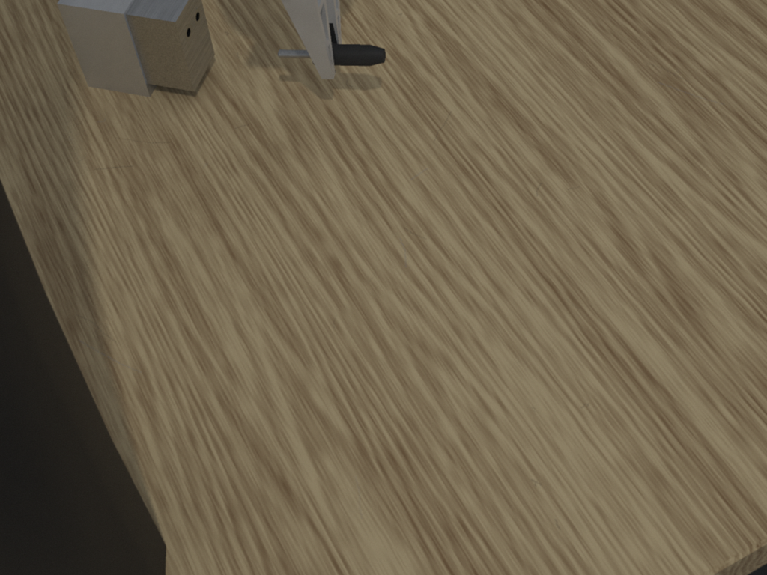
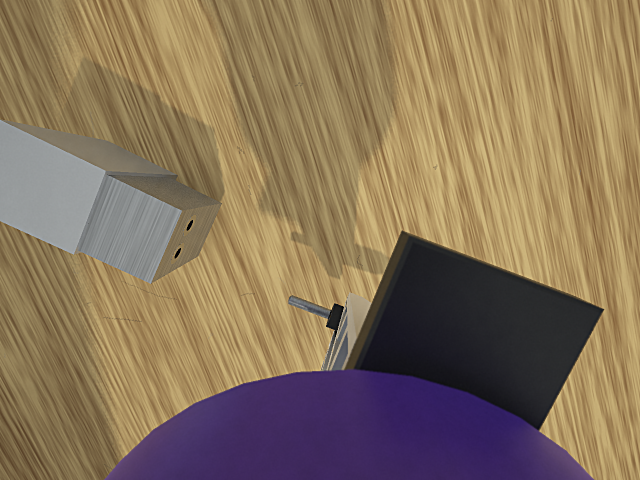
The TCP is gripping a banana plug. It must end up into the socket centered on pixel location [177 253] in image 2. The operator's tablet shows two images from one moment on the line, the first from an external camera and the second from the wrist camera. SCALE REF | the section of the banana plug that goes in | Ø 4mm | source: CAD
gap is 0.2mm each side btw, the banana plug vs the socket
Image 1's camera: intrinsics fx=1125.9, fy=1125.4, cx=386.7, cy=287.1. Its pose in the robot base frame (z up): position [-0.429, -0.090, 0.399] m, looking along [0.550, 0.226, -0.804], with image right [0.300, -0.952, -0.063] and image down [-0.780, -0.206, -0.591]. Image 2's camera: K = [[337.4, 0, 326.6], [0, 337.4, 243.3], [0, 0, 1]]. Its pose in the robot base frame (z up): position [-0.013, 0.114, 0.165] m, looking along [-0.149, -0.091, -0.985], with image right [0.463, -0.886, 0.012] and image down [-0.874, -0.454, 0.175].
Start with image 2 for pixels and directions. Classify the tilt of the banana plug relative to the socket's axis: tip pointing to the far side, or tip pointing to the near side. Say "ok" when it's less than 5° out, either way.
Far side
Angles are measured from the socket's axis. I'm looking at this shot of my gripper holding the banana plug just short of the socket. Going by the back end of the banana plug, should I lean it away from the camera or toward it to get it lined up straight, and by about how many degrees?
Away from the camera, 6.3°
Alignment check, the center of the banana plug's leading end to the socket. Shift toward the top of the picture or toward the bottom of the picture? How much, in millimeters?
Down, 2.2 mm
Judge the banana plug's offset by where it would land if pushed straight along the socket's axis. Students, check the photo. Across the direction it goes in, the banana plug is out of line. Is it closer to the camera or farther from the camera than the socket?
Farther
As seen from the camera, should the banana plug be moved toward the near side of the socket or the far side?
near
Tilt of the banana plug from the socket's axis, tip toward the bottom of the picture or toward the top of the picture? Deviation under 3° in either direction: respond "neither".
Down
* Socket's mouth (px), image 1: (188, 32)
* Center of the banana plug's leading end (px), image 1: (278, 53)
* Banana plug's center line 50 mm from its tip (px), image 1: (380, 55)
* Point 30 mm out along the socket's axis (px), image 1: (246, 41)
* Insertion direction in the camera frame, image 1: [-0.96, -0.19, 0.22]
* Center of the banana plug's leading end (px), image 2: (288, 299)
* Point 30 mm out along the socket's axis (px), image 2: (250, 287)
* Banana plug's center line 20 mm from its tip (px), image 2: (335, 316)
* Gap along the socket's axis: 45.8 mm
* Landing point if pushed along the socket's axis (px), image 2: (183, 249)
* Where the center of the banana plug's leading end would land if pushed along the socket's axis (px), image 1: (191, 39)
